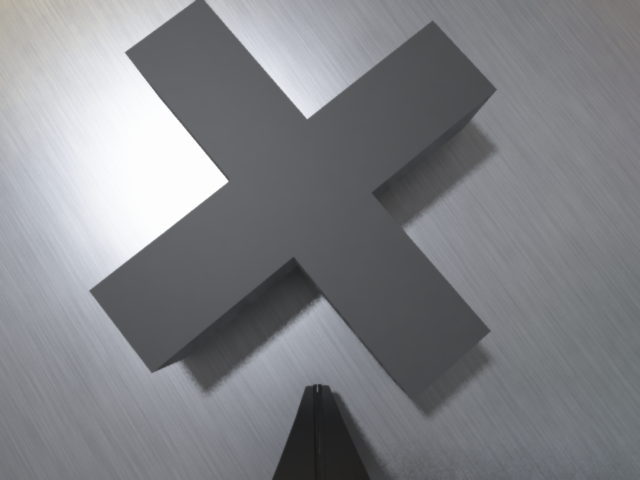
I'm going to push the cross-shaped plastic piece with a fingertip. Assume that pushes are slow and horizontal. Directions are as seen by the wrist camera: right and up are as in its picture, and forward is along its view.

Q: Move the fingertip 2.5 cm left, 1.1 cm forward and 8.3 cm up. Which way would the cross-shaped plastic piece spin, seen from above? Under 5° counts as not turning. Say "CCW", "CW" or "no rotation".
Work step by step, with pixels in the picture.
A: The push goes from (317, 392) to (245, 137).
In the picture, it goes mostly up.
The center of mass is at (302, 198). Projected to the push's height, it's at (302, 203).
The push's line passes left of the center of mass.
Pushing up, left of the center of mass, turns it clockwise.
Answer: CW
